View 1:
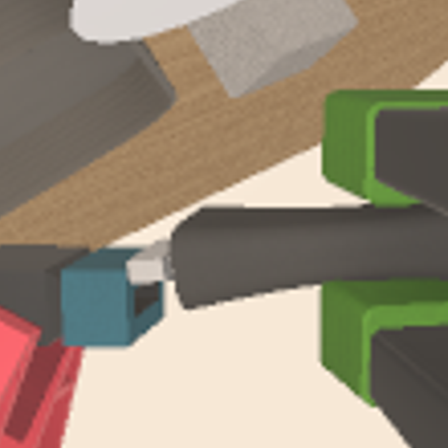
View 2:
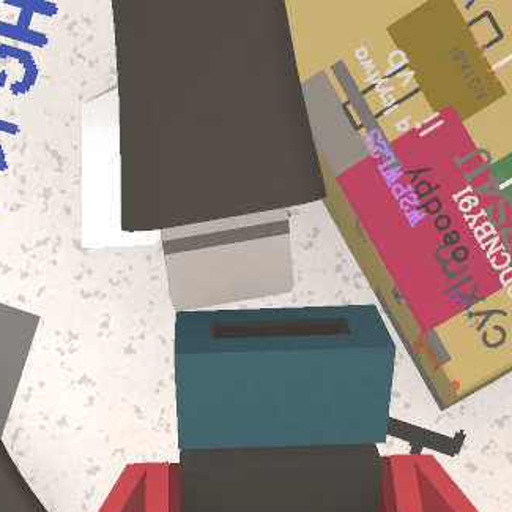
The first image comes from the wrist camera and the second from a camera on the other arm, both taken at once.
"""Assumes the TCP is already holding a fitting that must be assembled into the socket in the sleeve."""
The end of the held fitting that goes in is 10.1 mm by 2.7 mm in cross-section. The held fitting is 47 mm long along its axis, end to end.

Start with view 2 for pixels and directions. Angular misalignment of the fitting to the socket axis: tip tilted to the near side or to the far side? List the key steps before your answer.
Tip at (232,298)
10 mm back along its center line: (216,168)
If it were straight, that would be at (231,169)
The difference has a component of 3.0 px to the far side
At about 2.83 px/mm, that's 3.0 / 2.83 = 1.1 mm
Its back end leans asin(1.1 / 10) = 6° that way, so its tip points to the near side
Answer: near side
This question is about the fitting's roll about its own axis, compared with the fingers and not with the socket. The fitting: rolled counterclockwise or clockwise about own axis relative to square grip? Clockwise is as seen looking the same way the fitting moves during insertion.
counterclockwise
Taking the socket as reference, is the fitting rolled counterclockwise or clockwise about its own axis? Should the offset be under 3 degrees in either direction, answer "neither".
counterclockwise
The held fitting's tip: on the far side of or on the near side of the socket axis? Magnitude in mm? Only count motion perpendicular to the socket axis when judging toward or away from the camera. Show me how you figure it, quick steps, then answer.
View 2: tip at (232,298), socket at (279,328)
View 1: tip at (143,261), socket at (146,294)
Let g be the gap along the axis, d the offset away from view 2's camera, and s the offset to the right in view 2
s ≈ -3.9 mm
In view 2 it looks 2.4 mm out along the axis: 0.94 g + 0.35 d + 0.01 s = 2.4
In view 1 it looks -4.1 mm across the axis (down is positive): -0.99 d - 0.15 s = -4.1
Solving: g = 0.8 mm, d = 4.7 mm
Answer: far side, 4.7 mm
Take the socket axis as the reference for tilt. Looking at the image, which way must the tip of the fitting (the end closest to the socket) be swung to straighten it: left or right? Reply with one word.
left
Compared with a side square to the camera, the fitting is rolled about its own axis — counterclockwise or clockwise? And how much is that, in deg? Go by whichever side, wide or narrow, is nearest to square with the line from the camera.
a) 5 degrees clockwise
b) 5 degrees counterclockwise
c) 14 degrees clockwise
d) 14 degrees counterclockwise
b
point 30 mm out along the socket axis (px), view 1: (385,297)
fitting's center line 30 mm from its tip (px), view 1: (380,240)
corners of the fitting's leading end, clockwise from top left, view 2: (174,305), (286,286), (291,292), (176,312)
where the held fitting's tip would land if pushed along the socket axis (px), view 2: (232,308)
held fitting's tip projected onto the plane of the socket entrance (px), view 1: (137,261)
